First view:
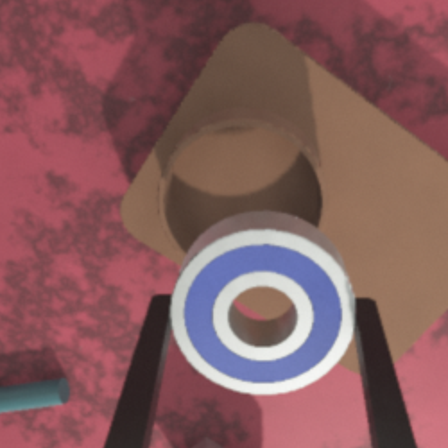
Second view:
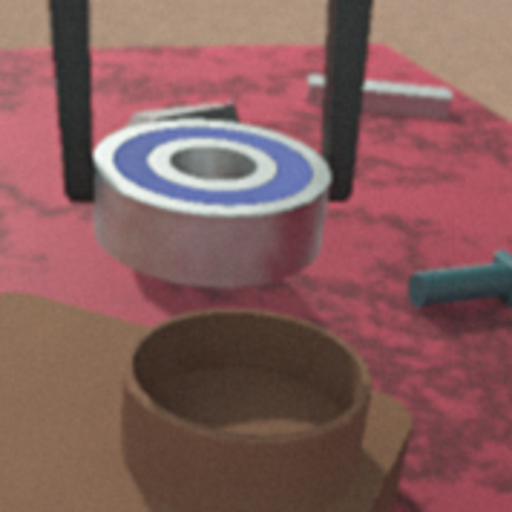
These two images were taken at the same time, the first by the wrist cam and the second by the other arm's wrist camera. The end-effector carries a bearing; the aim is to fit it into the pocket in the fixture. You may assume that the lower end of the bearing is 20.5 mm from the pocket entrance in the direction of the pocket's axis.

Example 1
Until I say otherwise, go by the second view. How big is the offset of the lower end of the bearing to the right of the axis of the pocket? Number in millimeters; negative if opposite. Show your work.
Leading end at [208, 231], pocket at [248, 367]
Gap along the axis ≈ 20.5 mm
Pushed straight in, it lands at [202, 328]
Its miss has a component of 48.6 px left
Scale that way ≈ 5.15 px/mm
Offset = 48.6 / 5.15 = 9.4 mm
Final answer: -9.4
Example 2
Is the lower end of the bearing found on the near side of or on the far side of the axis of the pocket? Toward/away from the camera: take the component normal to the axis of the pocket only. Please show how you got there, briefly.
The second view: leading end at [208, 231], pocket at [248, 367]
The first view: leading end at [263, 291], pocket at [242, 205]
Let g be the gap along the axis, d the offset away from the second view's camera, and s the offset to the right in the second view
s ≈ -9.4 mm
In the second view it looks 24.5 mm out along the axis: 0.86 g + 0.52 d + 0.01 s = 24.5
In the first view it looks 20.7 mm out along the axis: 0.33 g + 0.94 d - 0.1 s = 20.7
Solving: g = 20.2 mm, d = 13.9 mm
Final answer: Far side
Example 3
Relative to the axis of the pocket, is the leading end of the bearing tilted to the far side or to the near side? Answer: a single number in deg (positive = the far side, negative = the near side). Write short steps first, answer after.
If it were straight, the bearing would be seen about 66° from end-on
It's seen about 65° from end-on
Its rear end leans 66 - 65 = 1° to the near side, so its leading end points to the far side
Final answer: 1
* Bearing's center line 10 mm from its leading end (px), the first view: [262, 310]
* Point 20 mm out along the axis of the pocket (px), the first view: [239, 233]
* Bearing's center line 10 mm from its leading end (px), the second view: [212, 180]
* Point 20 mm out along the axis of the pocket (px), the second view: [257, 270]
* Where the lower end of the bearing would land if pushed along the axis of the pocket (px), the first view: [263, 257]
